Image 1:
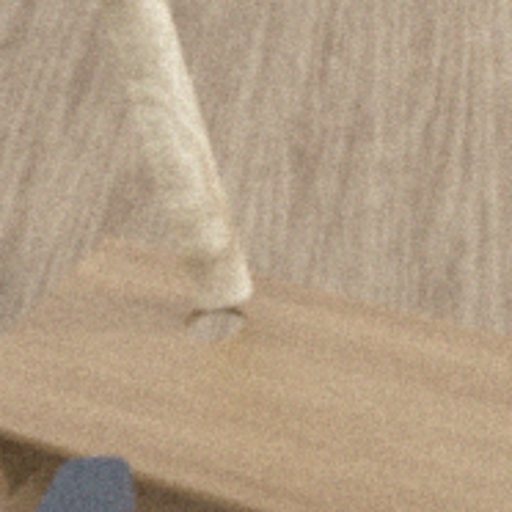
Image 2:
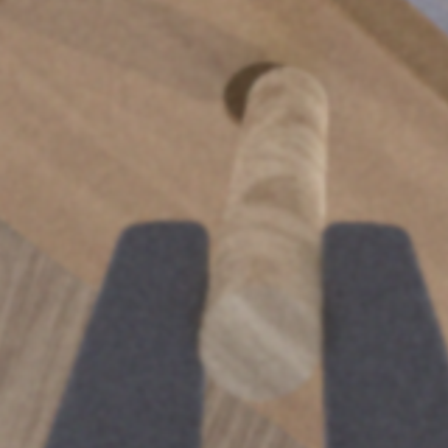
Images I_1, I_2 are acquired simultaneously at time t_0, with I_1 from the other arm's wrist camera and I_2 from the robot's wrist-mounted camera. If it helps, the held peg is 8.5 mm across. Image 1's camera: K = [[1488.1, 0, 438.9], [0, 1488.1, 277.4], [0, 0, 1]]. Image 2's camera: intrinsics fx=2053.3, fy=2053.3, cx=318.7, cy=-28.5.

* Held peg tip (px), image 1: x=224, y=296
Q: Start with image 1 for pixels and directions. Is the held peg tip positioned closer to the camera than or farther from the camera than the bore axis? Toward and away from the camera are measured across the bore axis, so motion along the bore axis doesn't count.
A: Farther
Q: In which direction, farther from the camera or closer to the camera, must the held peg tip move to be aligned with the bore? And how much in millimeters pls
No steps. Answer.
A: Closer, 1.1 mm
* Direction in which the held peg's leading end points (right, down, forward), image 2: [0.01, -0.16, 0.99]
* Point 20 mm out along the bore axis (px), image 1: x=192, y=214
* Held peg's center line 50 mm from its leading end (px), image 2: x=271, y=246
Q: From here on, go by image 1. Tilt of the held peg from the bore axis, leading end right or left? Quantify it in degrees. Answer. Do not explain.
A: Right, 6 deg
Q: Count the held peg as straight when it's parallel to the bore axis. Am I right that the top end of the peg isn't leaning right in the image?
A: Yes
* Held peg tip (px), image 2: x=287, y=106
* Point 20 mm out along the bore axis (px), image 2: x=272, y=195
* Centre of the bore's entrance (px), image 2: x=264, y=98
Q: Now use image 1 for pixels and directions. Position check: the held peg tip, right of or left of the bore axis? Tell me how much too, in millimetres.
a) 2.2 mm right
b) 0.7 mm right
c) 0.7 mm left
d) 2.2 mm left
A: a
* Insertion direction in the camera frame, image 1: [0.06, 0.78, 0.62]
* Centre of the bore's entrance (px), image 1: x=214, y=322
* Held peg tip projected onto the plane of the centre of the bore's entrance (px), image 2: x=285, y=90
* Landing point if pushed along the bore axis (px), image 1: x=227, y=315
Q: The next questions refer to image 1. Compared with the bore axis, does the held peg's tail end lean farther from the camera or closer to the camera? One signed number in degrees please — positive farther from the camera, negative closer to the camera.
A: 15
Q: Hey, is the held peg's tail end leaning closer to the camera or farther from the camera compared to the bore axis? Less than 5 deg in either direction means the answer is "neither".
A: Farther
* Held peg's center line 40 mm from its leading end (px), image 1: x=144, y=40
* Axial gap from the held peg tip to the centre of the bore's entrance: 3.7 mm
